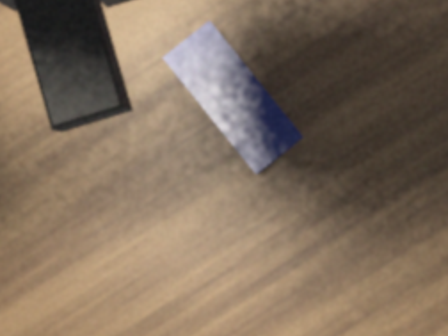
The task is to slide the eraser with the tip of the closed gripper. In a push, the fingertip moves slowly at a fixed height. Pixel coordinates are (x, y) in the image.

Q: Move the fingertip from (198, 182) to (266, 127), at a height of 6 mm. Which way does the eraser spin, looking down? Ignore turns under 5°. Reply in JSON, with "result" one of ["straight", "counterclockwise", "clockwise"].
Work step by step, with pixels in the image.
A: In the image, it goes mostly right.
The center of mass is at (234, 98).
The push's line passes below the center of mass.
Pushing right, below the center of mass, turns it counterclockwise.
Answer: {"result": "counterclockwise"}
